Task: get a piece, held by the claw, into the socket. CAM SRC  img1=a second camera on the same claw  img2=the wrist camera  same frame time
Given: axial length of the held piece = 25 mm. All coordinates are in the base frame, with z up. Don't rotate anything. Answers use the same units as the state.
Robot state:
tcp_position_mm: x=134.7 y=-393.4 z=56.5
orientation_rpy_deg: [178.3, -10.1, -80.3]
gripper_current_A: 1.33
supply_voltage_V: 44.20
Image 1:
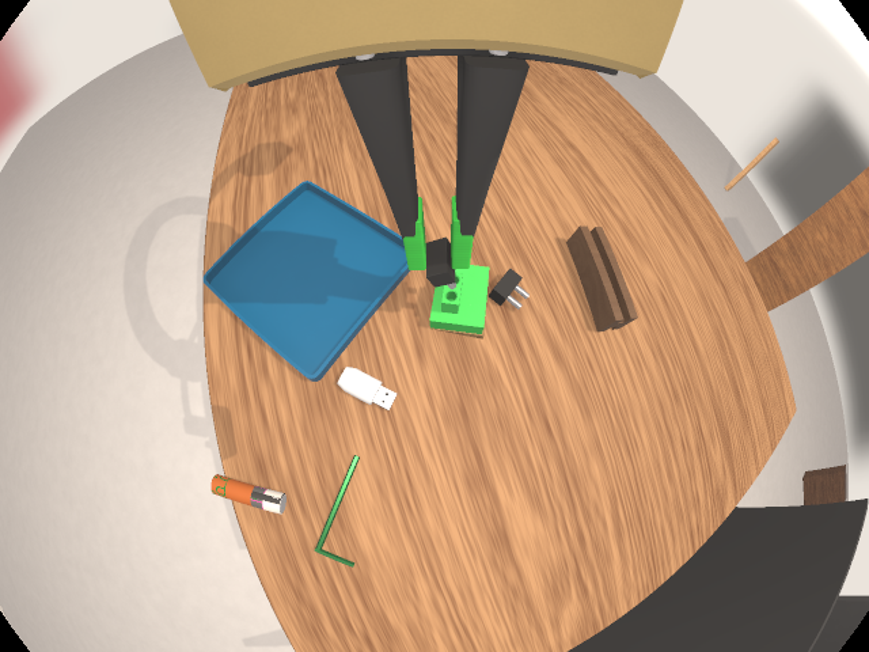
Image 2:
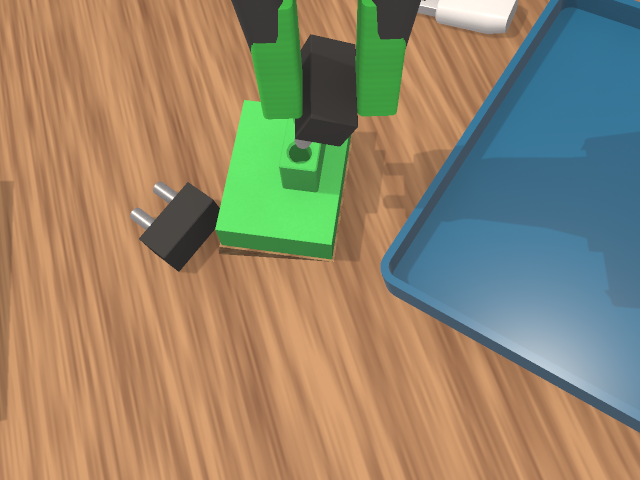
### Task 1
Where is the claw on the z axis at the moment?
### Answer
56.5
